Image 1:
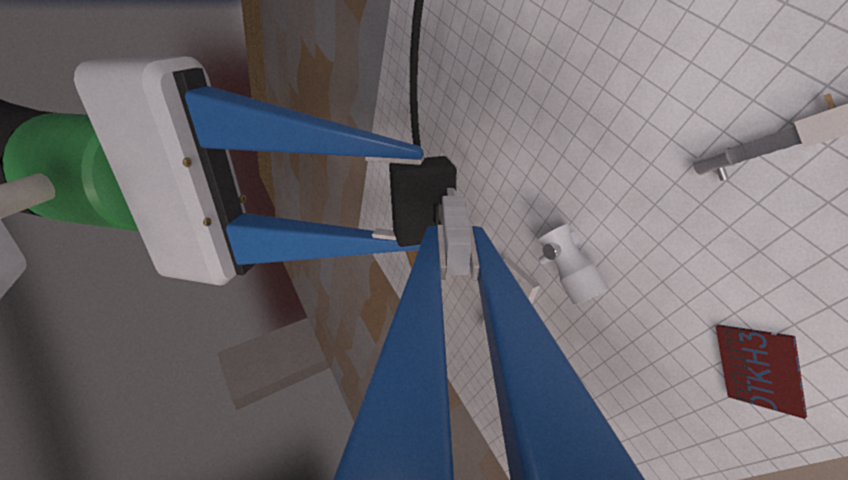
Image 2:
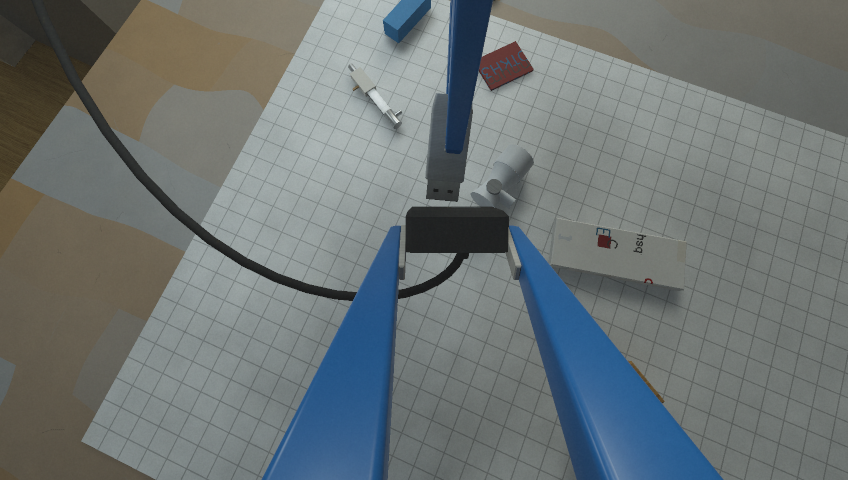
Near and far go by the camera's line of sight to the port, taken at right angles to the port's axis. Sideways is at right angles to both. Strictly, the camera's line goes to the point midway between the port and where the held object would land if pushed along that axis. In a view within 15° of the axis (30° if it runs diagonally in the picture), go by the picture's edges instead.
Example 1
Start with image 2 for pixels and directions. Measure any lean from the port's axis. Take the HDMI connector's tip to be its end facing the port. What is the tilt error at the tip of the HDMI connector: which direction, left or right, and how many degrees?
Left, 6°
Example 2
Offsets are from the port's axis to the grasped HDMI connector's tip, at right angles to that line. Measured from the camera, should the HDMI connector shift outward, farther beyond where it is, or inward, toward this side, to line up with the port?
Inward
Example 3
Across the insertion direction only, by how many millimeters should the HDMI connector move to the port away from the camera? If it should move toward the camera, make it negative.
-5 mm
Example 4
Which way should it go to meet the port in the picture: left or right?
Right
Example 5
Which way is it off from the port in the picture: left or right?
Left
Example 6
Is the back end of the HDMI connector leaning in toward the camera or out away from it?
toward
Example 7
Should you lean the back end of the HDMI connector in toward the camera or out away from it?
away
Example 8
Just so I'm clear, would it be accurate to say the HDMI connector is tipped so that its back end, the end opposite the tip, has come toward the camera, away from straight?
Yes
